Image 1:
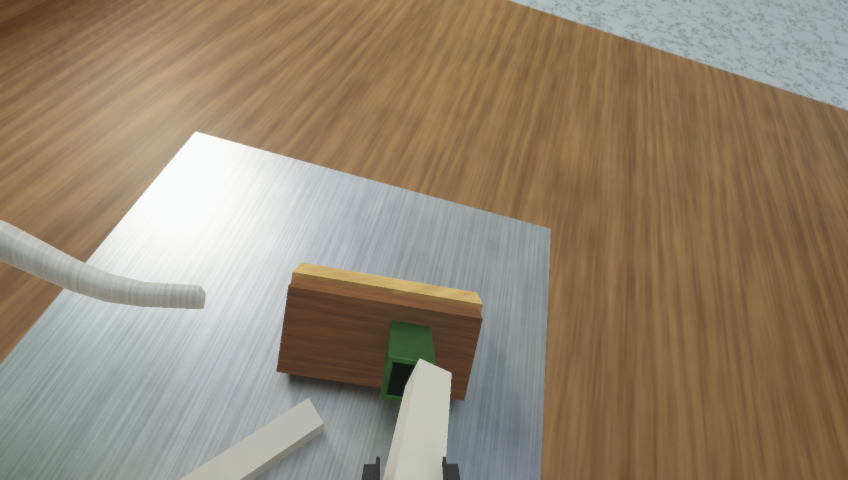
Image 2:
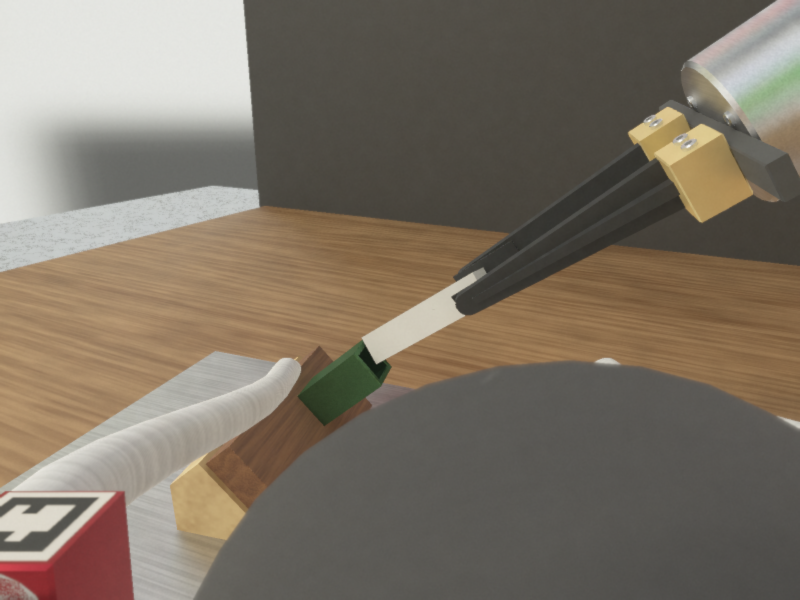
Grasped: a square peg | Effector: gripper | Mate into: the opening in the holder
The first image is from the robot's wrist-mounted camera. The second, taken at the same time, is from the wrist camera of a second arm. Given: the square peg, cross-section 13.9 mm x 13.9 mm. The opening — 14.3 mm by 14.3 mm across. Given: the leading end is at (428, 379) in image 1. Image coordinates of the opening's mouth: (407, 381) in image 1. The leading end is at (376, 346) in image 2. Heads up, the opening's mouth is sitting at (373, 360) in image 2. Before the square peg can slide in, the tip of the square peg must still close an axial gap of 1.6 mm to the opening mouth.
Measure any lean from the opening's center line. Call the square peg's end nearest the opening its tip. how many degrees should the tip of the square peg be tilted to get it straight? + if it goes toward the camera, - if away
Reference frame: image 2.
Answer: +5.9°

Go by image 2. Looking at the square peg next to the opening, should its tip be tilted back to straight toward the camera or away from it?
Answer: Its tip should be tilted back toward the camera.

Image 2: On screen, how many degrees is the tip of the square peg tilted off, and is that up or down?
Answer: 6.0°, up

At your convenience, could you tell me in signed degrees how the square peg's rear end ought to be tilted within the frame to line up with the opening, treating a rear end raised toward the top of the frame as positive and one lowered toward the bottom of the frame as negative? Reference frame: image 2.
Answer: +6.0°

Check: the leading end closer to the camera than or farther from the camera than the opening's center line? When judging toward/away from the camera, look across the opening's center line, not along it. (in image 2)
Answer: farther

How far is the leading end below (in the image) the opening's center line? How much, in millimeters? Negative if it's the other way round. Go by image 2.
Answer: -5

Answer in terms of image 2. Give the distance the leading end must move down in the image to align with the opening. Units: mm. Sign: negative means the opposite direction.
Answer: 5

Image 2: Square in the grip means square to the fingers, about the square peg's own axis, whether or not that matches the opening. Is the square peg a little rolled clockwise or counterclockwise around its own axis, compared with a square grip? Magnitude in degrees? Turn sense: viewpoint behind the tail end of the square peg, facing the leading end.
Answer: clockwise, 23.4 deg

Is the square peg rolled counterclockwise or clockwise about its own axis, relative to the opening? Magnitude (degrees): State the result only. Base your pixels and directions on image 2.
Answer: clockwise, 13.5 deg

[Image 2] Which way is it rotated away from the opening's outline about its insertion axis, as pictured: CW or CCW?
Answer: CW
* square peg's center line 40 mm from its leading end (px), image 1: (417, 451)
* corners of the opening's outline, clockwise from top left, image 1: (393, 362), (428, 368), (421, 400), (387, 395)
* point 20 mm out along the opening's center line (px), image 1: (407, 410)
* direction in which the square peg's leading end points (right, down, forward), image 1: [0.10, -0.25, 0.96]
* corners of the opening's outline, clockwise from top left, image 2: (368, 342), (387, 365), (379, 379), (359, 355)
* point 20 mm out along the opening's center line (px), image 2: (405, 337)
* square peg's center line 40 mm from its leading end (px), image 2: (442, 309)
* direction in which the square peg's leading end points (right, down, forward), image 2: [-0.75, 0.45, 0.49]
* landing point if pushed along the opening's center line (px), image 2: (373, 348)
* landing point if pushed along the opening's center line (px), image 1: (428, 377)

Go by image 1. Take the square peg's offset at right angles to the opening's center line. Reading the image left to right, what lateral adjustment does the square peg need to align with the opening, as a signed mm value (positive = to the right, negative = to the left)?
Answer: -8 mm

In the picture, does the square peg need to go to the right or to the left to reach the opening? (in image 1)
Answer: It needs to go to the left.
